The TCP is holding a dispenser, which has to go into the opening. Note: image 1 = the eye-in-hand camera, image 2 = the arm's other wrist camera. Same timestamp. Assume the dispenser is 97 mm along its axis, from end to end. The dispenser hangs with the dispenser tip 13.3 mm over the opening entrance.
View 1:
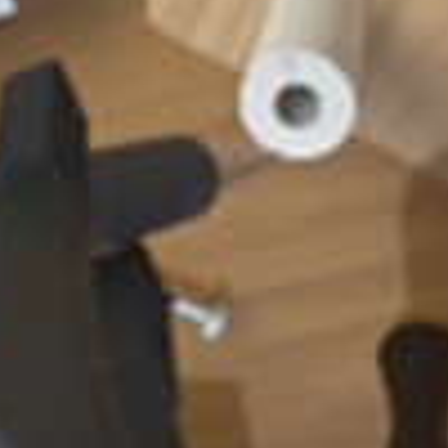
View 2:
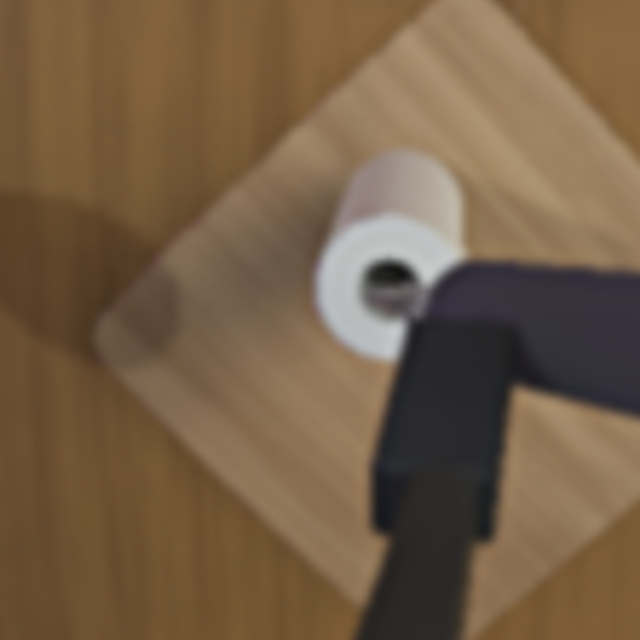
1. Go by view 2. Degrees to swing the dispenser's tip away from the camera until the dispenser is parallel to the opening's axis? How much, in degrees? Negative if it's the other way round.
-16

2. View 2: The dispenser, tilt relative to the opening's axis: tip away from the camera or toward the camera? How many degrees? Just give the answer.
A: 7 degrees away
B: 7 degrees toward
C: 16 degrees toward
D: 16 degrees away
D

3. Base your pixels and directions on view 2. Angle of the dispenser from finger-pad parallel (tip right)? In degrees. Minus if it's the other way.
-28

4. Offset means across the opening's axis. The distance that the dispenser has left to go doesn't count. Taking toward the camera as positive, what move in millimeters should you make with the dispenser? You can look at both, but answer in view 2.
-2.3 mm

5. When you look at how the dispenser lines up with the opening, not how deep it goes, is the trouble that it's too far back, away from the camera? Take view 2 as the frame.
No

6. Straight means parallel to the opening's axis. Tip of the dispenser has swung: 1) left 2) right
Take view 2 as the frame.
1

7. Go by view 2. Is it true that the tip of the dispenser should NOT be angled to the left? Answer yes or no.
yes
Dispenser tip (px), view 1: [278, 153]
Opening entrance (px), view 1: [297, 106]
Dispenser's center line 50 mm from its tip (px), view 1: [109, 196]
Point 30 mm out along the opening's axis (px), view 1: [278, 187]
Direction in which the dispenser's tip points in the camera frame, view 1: [0.56, -0.13, 0.82]
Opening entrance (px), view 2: [389, 290]
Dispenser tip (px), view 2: [370, 297]
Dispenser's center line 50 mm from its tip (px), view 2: [554, 330]
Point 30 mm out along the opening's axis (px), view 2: [379, 360]
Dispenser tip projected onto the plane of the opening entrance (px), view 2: [375, 271]
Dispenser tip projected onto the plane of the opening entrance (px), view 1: [287, 120]

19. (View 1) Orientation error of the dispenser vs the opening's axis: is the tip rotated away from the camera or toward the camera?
Away

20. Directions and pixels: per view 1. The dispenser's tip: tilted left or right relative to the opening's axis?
Right

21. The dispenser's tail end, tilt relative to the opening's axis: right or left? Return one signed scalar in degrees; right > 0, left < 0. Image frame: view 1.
-22
